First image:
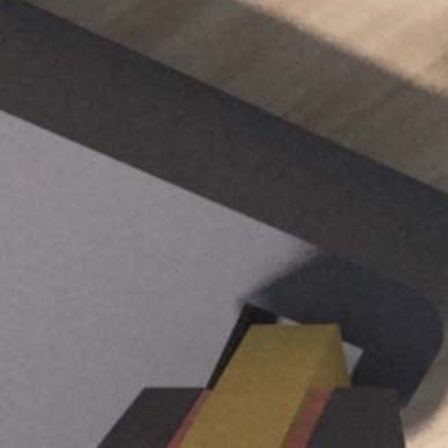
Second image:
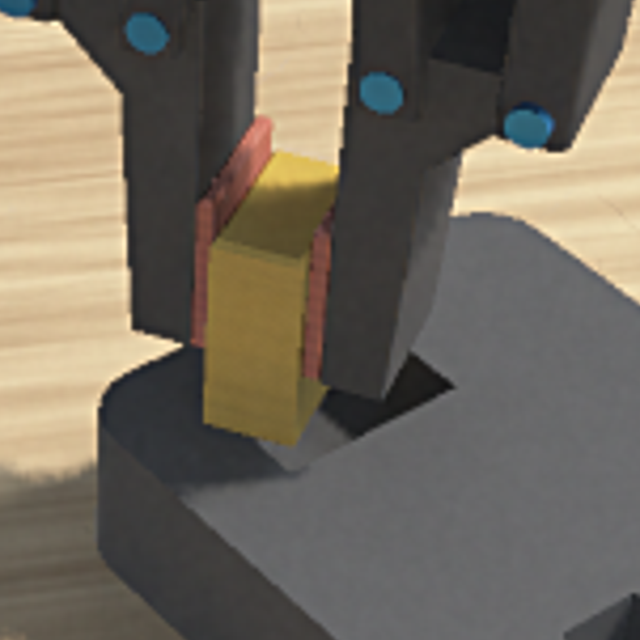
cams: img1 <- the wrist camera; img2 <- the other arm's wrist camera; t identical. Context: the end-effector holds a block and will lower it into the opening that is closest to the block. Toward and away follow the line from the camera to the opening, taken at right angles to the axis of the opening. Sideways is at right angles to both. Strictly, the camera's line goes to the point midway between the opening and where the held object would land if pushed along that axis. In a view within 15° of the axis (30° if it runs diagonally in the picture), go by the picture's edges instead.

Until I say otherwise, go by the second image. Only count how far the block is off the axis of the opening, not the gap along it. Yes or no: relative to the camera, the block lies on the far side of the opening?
No
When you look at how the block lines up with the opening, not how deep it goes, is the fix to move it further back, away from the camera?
Yes
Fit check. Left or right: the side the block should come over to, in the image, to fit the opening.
Right
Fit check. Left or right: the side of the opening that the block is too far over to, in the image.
Left
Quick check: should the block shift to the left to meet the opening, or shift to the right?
It should shift to the right.
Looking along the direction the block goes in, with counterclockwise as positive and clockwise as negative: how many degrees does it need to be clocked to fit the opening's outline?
-29.9°
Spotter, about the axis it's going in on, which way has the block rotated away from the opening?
Counterclockwise
